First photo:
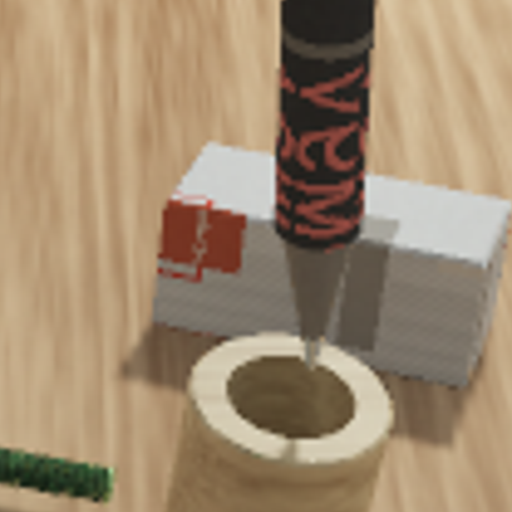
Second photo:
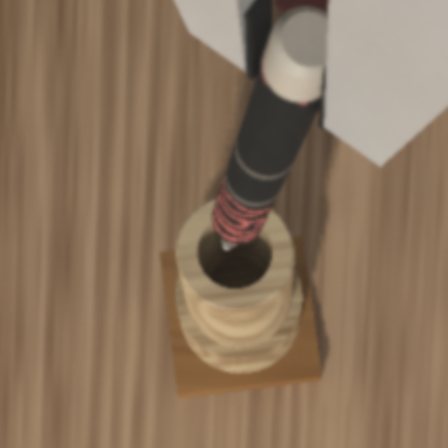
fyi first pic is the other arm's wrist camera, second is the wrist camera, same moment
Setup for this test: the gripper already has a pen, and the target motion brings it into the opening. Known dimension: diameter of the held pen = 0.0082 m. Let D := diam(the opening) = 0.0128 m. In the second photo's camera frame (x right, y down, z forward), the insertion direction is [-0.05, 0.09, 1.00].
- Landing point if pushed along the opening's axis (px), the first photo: [304, 396]
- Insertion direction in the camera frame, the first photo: [-0.10, 0.78, 0.62]
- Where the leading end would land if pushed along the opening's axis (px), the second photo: [227, 253]
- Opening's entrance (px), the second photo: [235, 252]
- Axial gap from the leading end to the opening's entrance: 3.7 mm
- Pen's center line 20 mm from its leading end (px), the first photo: [319, 199]
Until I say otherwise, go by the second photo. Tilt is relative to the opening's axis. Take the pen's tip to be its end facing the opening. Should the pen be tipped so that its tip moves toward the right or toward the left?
Its tip should move toward the right.
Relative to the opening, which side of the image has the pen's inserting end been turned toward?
Left
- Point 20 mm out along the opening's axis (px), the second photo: [231, 217]
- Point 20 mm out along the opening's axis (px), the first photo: [327, 234]
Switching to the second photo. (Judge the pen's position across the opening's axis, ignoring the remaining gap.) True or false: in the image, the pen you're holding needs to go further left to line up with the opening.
False
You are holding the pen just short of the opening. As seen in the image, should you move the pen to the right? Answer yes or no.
Yes
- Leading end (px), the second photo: [226, 247]
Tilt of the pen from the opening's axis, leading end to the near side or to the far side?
Far side
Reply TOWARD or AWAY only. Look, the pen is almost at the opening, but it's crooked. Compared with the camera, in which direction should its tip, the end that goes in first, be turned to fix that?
TOWARD
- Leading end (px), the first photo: [311, 367]
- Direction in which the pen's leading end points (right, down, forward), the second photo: [-0.18, 0.07, 0.98]
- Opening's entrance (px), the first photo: [291, 396]
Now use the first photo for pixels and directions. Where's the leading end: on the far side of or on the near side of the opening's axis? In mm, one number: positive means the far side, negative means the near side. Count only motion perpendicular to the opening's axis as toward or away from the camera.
+0.5
